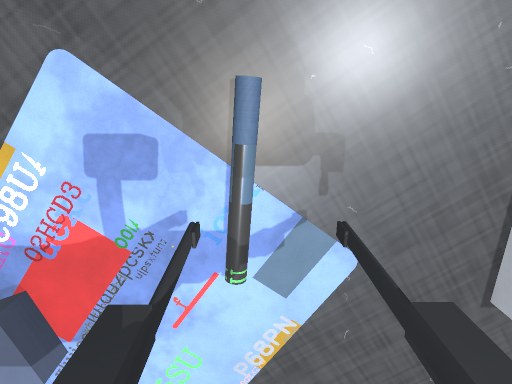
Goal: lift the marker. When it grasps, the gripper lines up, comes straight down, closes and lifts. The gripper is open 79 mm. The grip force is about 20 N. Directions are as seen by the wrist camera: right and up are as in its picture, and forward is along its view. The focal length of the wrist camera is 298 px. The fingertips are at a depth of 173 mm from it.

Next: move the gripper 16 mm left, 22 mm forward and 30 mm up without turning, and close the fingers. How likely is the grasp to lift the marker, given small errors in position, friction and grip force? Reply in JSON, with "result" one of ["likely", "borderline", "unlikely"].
{"result": "borderline"}

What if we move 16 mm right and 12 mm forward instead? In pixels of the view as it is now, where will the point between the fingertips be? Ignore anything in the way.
(293, 226)

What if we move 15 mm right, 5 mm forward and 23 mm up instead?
(292, 188)
